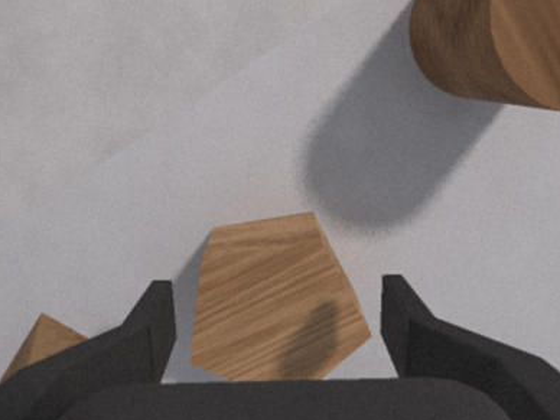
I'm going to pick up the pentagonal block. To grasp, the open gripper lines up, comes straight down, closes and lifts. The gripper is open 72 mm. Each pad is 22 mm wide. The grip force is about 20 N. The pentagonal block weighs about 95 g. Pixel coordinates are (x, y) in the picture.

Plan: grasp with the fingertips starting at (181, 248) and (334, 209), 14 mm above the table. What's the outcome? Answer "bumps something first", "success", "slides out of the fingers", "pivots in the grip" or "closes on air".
success
